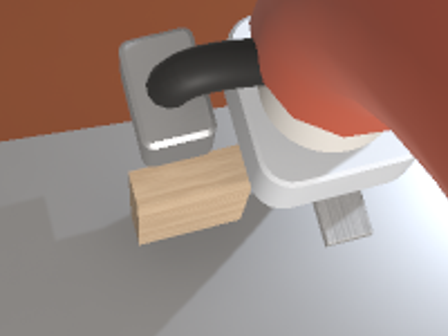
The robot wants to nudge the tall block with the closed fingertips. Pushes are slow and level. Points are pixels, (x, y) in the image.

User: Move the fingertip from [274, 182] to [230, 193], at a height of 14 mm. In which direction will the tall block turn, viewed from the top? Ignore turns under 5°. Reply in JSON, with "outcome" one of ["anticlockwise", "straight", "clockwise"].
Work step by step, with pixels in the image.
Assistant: In the image, it goes mostly left.
The center of mass is at [188, 197]. Projected to the push's height, it's at [186, 209].
The push's line passes through the center of mass.
Pushing left, through the center of mass, slides it with almost no turn.
Answer: {"outcome": "straight"}
